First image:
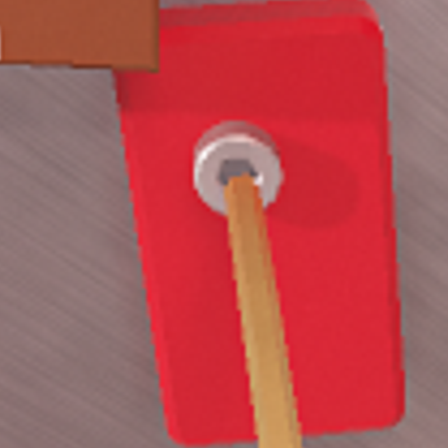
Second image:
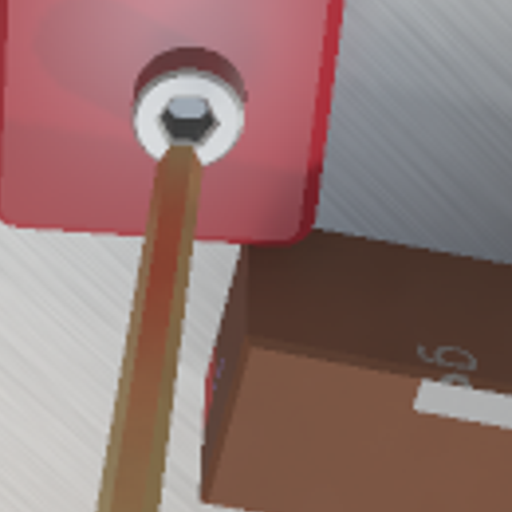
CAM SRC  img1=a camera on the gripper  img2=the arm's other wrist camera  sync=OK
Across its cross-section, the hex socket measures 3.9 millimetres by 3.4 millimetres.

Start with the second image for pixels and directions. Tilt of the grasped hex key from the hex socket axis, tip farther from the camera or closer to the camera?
Farther
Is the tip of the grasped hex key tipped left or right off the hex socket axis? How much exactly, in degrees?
Right, 1°
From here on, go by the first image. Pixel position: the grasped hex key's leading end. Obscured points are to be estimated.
(241, 188)
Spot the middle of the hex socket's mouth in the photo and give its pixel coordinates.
(238, 178)
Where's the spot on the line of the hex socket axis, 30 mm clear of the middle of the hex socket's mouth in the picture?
(251, 326)
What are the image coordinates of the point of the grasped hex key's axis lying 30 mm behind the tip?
(271, 388)
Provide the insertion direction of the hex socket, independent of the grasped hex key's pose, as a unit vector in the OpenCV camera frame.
[-0.16, -0.58, 0.80]
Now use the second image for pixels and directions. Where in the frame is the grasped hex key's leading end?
(180, 163)
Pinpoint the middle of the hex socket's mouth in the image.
(187, 122)
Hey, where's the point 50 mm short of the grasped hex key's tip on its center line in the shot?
(132, 480)
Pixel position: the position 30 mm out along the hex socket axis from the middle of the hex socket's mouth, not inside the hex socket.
(170, 344)
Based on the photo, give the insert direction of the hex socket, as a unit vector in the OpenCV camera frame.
[0.17, -0.58, 0.79]
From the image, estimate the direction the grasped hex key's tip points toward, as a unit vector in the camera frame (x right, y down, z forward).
[0.20, -0.45, 0.87]
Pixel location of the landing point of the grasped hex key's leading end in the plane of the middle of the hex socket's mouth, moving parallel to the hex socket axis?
(182, 133)
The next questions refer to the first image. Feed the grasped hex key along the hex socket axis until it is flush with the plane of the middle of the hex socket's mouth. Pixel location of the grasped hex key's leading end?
(239, 168)
